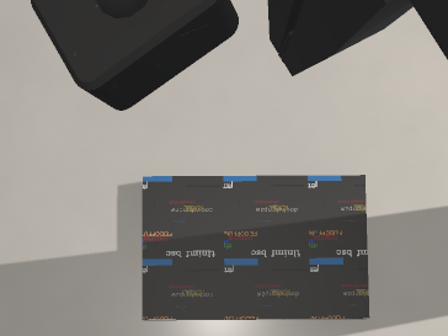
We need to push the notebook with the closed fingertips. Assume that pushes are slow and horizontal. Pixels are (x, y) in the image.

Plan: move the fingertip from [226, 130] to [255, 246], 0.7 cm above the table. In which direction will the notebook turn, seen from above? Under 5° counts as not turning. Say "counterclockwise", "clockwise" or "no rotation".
no rotation
